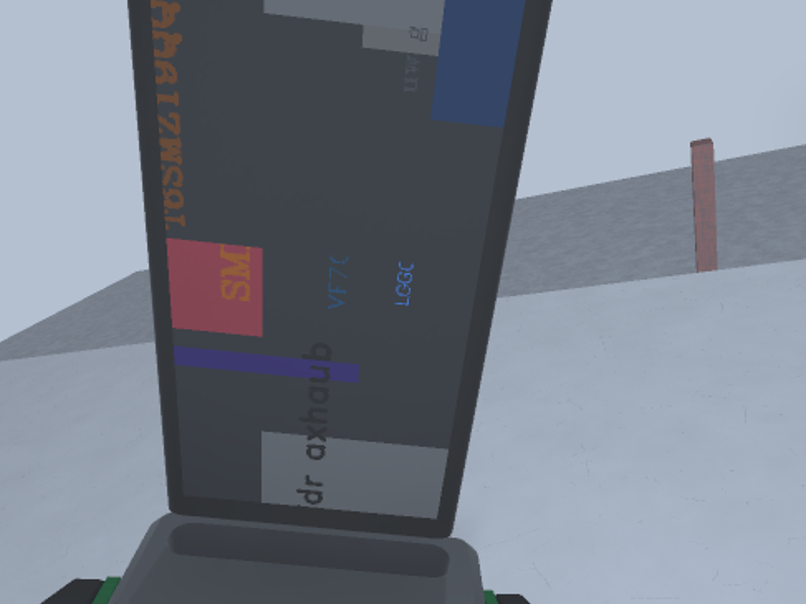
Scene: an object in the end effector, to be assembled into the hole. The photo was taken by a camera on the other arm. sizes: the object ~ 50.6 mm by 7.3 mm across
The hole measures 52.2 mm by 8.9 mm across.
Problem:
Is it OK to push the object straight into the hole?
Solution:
Yes. It's lined up and straight, so push it straight in.
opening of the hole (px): (310, 549)
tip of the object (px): (312, 516)
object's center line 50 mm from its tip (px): (327, 240)
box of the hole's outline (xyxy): [167, 522, 450, 577]
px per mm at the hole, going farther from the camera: 3.7
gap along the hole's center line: 7.7 mm
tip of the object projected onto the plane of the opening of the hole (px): (310, 549)
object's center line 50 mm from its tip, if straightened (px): (327, 240)
